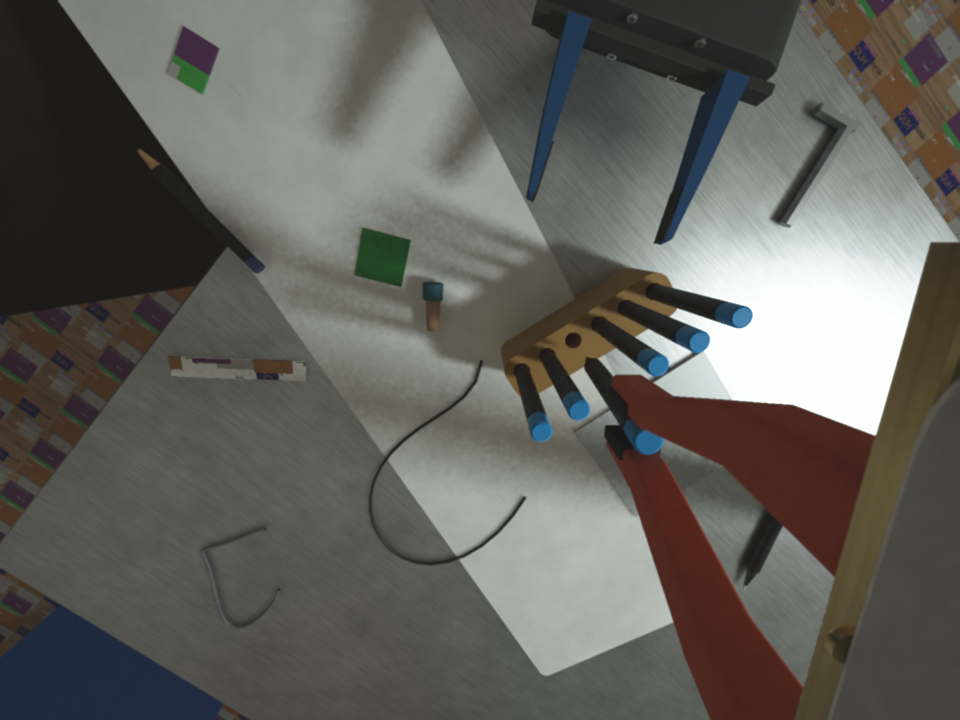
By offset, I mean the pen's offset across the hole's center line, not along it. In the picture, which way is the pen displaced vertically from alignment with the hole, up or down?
Down
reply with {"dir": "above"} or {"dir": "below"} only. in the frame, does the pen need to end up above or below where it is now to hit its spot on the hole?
{"dir": "above"}
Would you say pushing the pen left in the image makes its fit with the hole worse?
No
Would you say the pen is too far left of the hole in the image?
No
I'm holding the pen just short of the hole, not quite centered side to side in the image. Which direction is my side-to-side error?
Rightward.
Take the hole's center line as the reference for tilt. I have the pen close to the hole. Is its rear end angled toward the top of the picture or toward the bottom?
Top
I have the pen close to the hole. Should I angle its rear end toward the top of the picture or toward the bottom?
Bottom
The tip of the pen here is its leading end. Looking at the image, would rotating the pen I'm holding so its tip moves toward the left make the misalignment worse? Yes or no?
No
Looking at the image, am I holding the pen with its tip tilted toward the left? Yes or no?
No
